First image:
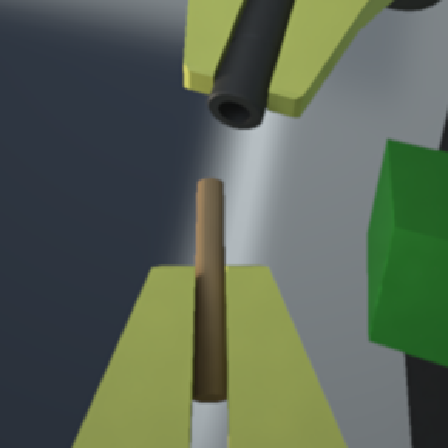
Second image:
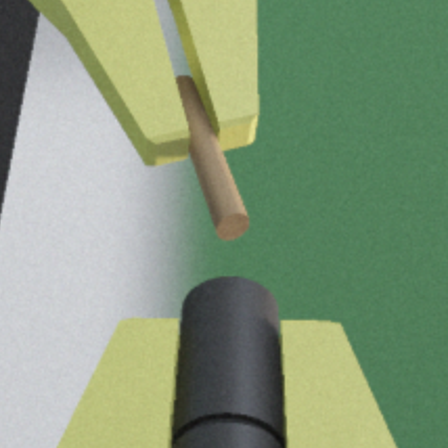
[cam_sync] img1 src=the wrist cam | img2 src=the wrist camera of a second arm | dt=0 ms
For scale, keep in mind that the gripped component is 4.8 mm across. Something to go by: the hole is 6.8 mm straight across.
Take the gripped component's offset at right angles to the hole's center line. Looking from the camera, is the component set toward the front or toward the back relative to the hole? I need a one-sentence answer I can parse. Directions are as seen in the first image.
It is set toward the back.
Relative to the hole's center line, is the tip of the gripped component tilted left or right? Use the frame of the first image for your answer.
Left
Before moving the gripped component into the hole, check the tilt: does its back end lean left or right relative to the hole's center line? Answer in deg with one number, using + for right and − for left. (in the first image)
18.2
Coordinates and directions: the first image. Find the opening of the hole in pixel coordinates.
(234, 112)
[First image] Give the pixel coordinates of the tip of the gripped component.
(210, 184)
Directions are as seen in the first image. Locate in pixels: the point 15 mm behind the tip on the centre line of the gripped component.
(210, 277)
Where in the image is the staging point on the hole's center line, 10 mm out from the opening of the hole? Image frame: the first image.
(218, 157)
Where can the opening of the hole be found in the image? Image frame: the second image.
(230, 307)
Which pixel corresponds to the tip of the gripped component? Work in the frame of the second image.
(233, 226)
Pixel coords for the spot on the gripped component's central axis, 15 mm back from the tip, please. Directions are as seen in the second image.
(204, 148)
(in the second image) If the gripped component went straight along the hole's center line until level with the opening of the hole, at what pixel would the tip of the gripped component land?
(231, 324)
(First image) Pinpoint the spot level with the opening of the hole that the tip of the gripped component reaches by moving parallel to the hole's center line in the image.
(232, 120)
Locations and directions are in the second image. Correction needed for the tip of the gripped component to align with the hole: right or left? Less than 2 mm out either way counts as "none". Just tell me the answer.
none
